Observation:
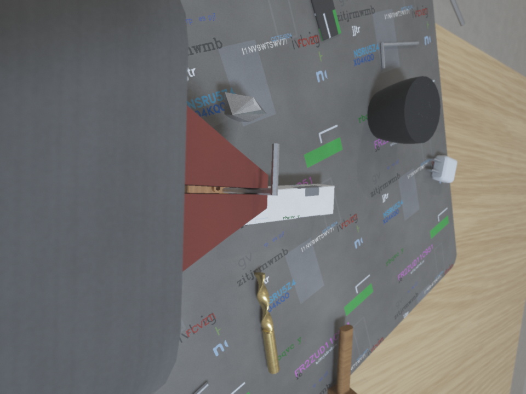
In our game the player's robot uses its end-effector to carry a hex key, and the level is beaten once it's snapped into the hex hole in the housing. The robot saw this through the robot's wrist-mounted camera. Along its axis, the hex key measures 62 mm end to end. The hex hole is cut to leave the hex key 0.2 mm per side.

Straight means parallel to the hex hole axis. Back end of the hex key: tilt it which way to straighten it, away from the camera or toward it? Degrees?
Away from the camera, 5°
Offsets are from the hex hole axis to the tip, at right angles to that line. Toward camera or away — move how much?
2.1 mm away from the camera.
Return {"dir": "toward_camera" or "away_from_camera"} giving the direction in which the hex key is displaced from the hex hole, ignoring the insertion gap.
{"dir": "toward_camera"}
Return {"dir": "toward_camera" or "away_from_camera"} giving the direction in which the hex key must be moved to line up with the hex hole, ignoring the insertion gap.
{"dir": "away_from_camera"}
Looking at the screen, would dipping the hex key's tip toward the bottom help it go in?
No
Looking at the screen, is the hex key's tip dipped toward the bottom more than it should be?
Yes
